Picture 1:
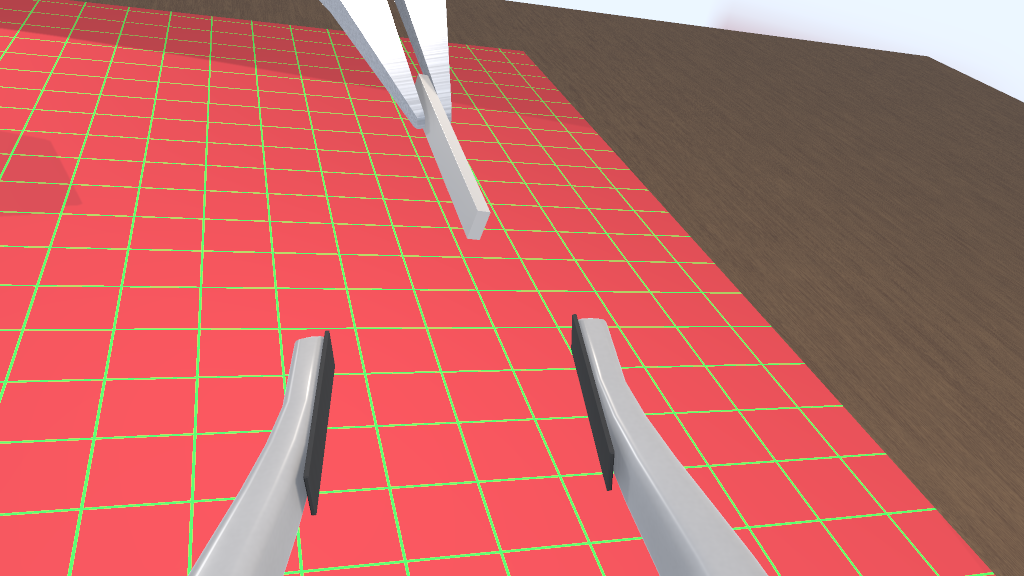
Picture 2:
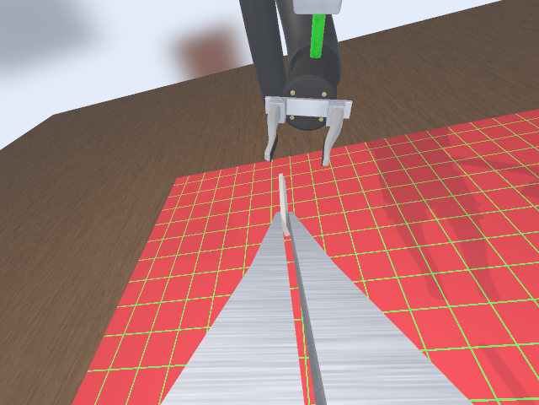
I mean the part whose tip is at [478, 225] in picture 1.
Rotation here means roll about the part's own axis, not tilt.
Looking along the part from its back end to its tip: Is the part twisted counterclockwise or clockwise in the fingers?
Counterclockwise
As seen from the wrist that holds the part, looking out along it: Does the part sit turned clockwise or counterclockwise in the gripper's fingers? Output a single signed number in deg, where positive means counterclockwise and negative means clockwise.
+20
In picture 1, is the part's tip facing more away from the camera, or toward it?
Toward
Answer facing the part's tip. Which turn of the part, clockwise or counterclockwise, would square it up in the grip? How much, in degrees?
Counterclockwise, 20°
